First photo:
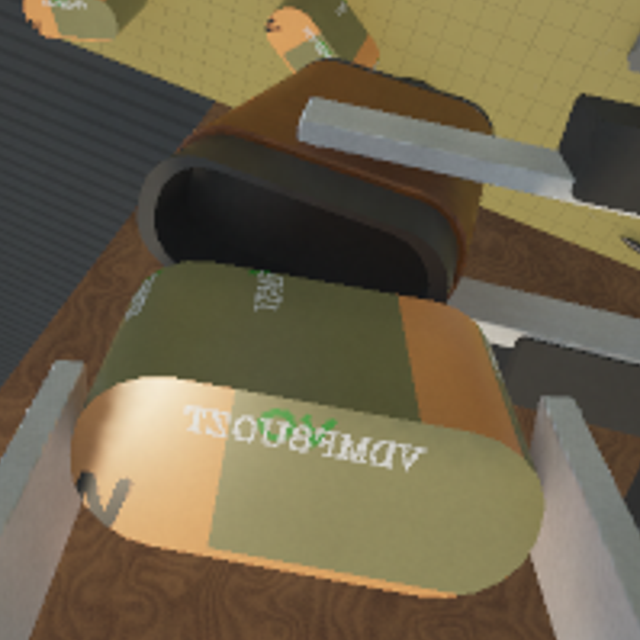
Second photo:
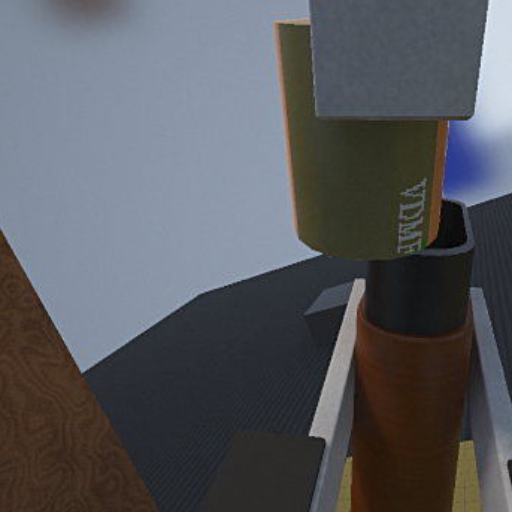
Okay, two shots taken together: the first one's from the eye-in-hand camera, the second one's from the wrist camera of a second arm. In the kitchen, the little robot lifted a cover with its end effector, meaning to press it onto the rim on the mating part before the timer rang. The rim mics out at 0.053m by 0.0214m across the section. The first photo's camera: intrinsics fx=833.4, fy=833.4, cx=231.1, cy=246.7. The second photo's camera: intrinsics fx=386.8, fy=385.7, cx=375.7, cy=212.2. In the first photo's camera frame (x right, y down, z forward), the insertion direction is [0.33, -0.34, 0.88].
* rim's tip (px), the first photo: x=285, y=253
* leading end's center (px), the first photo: x=306, y=353
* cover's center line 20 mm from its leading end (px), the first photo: x=304, y=430
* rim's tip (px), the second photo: x=424, y=217
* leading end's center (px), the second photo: x=375, y=185
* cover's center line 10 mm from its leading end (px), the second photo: x=375, y=141
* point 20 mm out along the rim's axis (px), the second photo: x=430, y=133
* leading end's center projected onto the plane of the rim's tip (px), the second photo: x=373, y=223
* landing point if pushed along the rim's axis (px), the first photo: x=319, y=329
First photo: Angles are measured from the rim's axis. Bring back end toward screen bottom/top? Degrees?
Toward screen top, 3°
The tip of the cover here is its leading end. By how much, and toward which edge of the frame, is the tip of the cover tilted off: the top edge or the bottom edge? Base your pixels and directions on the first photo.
3° toward the top edge
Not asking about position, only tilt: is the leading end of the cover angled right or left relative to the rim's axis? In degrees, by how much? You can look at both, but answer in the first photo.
left, 14°
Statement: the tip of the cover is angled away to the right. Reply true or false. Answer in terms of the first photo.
false
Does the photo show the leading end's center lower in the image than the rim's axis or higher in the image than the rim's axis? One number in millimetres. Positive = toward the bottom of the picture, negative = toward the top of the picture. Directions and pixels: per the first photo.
12.7
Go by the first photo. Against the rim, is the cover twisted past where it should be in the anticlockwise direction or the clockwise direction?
anticlockwise
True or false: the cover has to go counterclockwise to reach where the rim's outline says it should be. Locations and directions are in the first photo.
False.
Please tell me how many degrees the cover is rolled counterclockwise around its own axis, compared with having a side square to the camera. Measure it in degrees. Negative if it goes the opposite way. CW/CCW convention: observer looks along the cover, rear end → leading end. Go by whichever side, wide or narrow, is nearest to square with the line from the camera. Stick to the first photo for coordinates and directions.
-9
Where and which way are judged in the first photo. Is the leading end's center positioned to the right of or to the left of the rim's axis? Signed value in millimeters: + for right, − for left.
6.2
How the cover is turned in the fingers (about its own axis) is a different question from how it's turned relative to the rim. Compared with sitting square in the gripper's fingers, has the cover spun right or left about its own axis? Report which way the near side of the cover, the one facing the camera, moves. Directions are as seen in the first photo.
right
